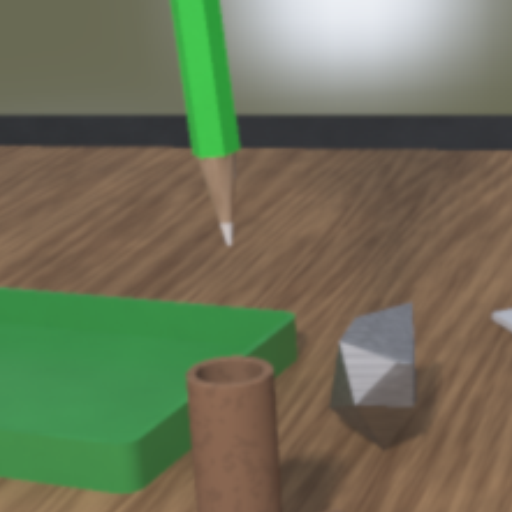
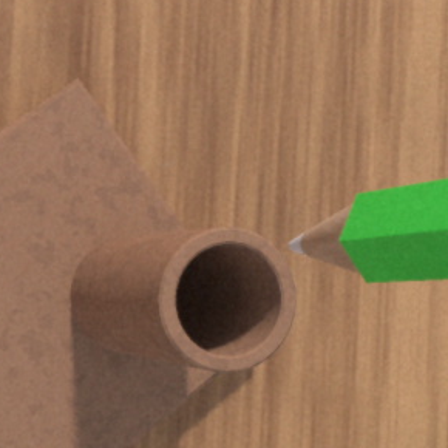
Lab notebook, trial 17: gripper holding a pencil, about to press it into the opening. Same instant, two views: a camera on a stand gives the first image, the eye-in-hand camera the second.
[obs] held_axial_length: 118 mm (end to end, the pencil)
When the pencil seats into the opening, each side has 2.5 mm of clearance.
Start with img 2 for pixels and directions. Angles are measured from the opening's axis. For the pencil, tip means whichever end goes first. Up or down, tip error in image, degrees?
Down 2°
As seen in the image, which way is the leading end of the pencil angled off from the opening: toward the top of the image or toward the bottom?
bottom
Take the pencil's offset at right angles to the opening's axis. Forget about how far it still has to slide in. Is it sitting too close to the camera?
Yes
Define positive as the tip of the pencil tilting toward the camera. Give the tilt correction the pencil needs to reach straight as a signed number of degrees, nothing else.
-4
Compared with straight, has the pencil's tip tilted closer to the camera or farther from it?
Closer to the camera.
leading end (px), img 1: (229, 244)
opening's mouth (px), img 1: (229, 370)
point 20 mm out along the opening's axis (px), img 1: (223, 283)
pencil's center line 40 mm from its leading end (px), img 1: (202, 50)
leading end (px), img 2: (291, 245)
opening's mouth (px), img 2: (230, 300)
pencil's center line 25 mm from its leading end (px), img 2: (413, 232)
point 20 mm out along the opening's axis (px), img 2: (288, 303)
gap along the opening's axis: 31 mm
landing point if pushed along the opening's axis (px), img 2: (201, 250)
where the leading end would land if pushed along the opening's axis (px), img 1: (239, 381)
